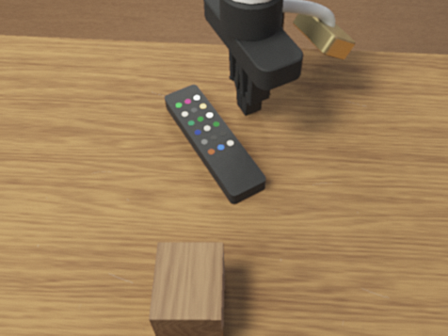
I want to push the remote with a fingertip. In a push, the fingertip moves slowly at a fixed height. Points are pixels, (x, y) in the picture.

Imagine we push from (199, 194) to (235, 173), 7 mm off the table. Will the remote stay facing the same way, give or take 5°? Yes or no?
No
